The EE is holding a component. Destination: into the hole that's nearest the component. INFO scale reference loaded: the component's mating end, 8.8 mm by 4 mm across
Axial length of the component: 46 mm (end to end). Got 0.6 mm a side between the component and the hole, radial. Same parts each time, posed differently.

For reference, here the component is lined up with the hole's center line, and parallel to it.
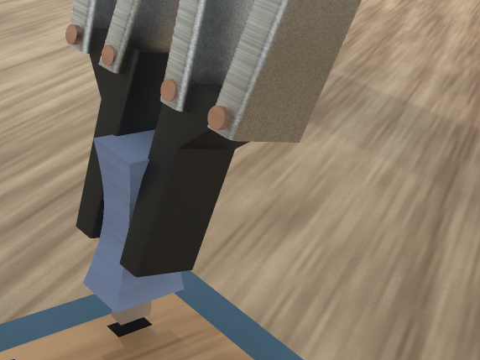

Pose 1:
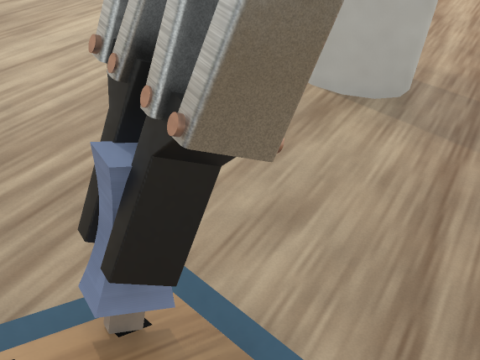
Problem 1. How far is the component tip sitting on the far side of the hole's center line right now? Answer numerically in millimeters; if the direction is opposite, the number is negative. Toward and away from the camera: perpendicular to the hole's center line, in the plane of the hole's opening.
-1.4

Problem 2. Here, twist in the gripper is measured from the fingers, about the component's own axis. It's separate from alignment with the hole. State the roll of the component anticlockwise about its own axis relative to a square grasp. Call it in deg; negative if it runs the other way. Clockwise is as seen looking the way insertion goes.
0

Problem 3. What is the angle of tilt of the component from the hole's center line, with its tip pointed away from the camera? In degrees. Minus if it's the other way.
-2
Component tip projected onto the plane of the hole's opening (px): (123, 328)
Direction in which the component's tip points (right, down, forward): [-0.16, 0.90, 0.41]

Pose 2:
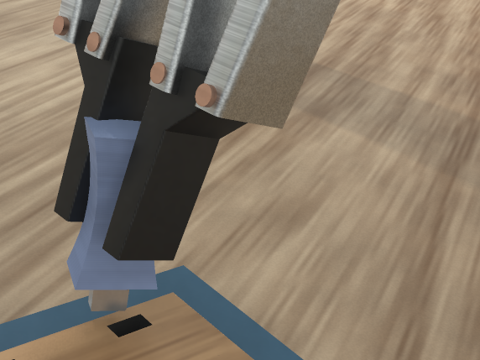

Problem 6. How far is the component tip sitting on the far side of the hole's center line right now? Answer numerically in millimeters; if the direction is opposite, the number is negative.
3.2

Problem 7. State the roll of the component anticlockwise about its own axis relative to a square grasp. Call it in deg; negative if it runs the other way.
-23

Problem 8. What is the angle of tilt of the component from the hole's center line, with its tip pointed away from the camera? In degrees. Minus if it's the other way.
-5
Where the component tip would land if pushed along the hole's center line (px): (106, 315)
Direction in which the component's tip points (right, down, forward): [-0.19, 0.92, 0.35]

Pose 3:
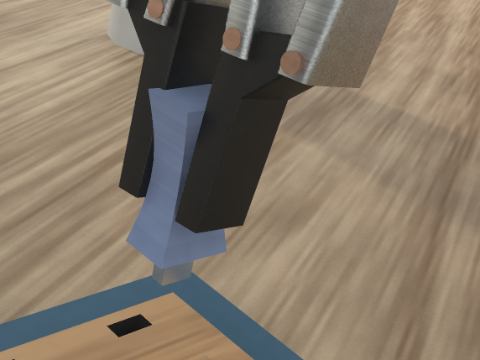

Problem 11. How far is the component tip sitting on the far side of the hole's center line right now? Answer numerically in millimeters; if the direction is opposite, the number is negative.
1.3

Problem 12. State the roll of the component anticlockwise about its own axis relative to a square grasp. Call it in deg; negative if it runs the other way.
-6

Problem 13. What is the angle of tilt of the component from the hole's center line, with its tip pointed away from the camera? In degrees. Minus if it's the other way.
-2
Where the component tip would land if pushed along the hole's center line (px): (165, 325)
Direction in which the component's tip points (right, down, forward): [-0.19, 0.89, 0.41]

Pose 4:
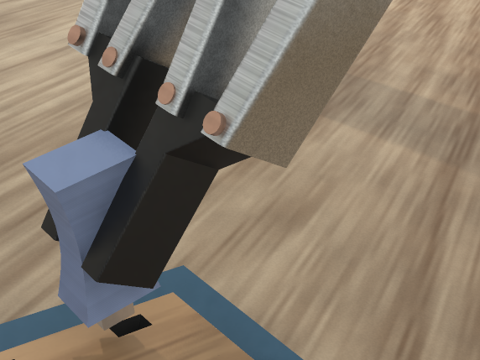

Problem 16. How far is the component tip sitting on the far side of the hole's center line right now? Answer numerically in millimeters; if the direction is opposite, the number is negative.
-2.5

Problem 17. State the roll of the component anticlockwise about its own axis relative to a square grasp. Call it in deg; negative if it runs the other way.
0

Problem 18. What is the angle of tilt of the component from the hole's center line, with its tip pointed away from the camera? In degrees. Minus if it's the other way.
9
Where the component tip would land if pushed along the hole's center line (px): (114, 330)
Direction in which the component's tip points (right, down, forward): [0.05, 0.80, 0.60]
